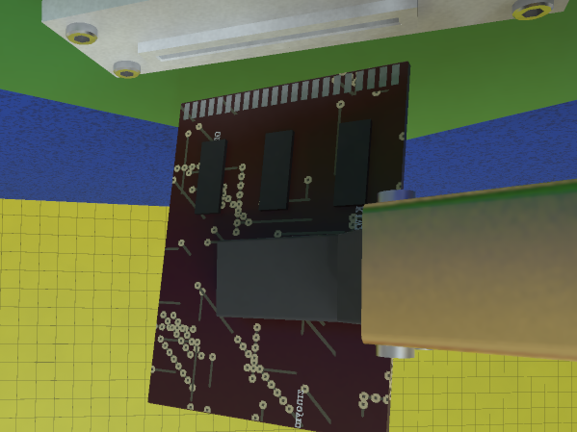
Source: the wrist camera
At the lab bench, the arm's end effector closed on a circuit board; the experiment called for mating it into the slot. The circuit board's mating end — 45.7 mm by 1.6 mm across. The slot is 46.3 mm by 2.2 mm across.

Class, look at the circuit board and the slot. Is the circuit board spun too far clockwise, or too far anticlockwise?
anticlockwise
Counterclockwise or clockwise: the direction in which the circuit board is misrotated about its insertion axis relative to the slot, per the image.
counterclockwise
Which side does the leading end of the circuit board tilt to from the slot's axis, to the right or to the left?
right
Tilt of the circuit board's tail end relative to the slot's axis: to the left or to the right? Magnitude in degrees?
left, 4°
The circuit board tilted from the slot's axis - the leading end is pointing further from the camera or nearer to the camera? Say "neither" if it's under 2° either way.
further
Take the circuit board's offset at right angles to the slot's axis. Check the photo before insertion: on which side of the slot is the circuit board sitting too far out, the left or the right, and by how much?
The right, 2.7 mm
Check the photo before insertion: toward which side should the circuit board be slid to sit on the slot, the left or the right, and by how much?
The left, 2.7 mm
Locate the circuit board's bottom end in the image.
[283, 85]
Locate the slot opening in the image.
[269, 41]
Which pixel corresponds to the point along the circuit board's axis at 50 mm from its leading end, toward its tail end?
[259, 347]
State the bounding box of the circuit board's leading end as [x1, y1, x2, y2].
[182, 60, 408, 105]
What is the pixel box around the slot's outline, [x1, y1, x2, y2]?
[157, 18, 399, 60]
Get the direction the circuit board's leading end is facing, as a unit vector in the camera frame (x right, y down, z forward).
[0.11, -0.99, 0.13]
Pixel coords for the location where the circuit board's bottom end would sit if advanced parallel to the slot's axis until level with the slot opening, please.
[283, 40]
